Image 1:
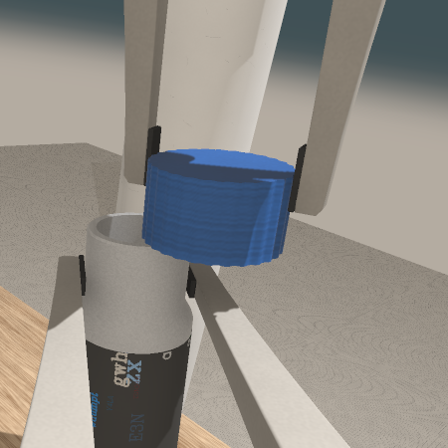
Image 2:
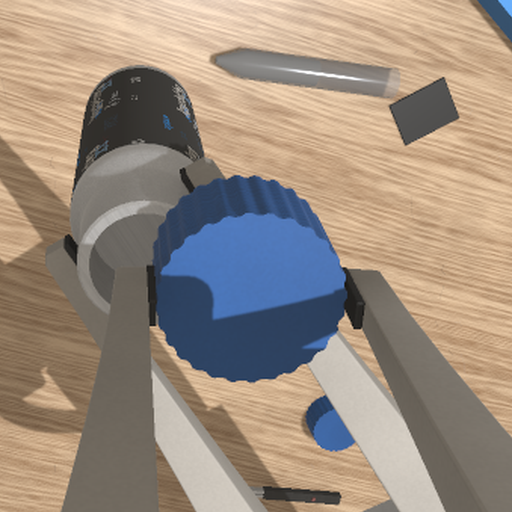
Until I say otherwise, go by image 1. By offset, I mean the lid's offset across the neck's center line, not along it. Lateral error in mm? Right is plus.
17 mm
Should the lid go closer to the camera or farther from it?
Farther
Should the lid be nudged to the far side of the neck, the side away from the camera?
Yes
